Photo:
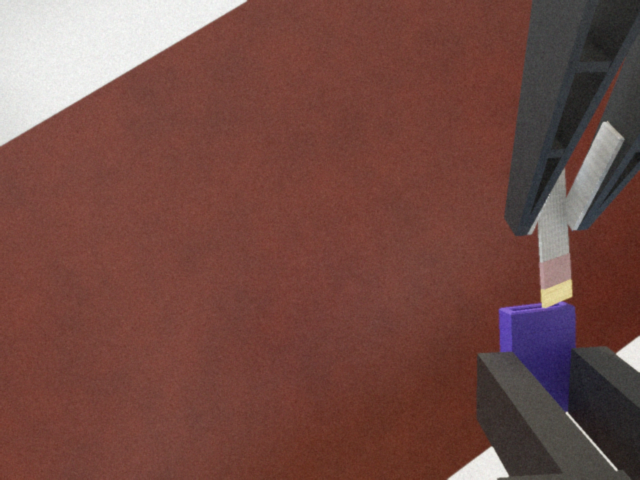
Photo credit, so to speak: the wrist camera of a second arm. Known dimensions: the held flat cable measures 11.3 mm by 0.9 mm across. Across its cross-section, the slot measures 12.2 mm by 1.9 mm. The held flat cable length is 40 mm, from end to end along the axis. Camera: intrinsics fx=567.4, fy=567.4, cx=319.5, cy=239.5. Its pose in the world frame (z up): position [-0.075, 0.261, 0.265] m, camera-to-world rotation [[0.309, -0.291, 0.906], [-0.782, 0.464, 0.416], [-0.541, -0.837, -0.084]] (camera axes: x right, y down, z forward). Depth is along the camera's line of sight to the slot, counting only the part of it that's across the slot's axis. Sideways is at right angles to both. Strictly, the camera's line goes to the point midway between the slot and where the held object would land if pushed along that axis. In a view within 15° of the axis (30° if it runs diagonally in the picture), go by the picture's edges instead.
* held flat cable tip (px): (557, 301)
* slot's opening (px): (536, 306)
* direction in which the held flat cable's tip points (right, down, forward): [0.11, 0.99, 0.13]
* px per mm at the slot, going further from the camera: 1.1
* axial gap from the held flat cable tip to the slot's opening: 1.2 mm
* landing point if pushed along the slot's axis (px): (557, 306)
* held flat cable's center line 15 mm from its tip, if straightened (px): (556, 234)
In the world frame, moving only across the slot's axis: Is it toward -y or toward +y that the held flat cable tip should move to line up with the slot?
+y
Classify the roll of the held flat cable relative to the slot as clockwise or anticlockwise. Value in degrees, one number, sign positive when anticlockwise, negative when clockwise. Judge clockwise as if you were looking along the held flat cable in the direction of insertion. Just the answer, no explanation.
27.5
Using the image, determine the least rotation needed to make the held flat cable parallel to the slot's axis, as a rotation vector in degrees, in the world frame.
[2, 1, 0]
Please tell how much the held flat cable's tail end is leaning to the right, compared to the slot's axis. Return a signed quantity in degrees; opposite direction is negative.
-1.9
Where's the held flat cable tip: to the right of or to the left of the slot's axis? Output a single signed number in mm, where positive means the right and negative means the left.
4.3
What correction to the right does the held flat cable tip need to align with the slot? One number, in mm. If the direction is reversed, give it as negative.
-4.3
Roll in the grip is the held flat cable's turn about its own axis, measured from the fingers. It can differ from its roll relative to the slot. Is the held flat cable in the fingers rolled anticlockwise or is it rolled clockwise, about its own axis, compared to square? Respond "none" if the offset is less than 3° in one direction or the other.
anticlockwise
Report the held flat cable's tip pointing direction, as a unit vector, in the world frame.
[-0.14, 0.43, -0.89]
